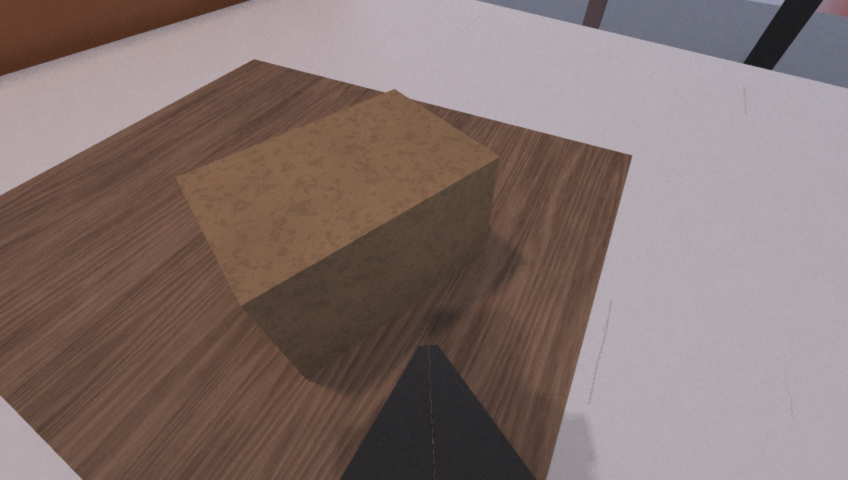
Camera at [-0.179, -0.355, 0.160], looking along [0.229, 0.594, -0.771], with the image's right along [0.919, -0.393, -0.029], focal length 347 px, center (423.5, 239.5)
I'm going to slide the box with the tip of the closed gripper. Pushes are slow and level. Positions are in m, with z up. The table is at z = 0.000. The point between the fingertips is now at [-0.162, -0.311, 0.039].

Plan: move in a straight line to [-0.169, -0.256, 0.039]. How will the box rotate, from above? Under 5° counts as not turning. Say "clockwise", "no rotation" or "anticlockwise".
no rotation
